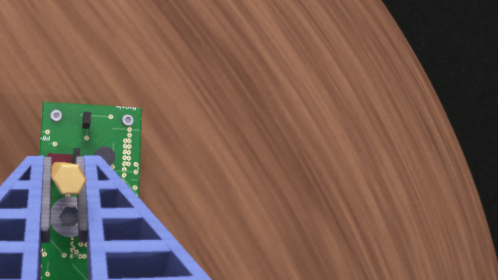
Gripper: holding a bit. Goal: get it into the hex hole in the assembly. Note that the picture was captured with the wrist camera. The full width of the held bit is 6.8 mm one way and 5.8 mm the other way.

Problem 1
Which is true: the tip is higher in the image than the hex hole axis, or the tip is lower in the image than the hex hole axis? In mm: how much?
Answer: Higher, 15.5 mm
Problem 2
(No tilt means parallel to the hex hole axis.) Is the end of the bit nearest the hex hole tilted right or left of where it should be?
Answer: left
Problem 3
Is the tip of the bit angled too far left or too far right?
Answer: Too far left
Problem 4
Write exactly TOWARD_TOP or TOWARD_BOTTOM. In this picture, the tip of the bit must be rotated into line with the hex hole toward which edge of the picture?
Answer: TOWARD_BOTTOM
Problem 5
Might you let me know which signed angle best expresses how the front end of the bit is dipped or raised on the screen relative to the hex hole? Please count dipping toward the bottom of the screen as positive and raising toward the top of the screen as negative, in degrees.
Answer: -8.3°
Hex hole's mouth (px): (69, 216)
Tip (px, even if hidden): (59, 170)
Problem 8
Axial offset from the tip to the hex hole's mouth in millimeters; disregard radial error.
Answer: Can't tell exactly from nearly end-on: probably 0 to 12 mm. A look from the side would settle it.
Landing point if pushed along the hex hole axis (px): (59, 171)
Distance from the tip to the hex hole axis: 15.9 mm
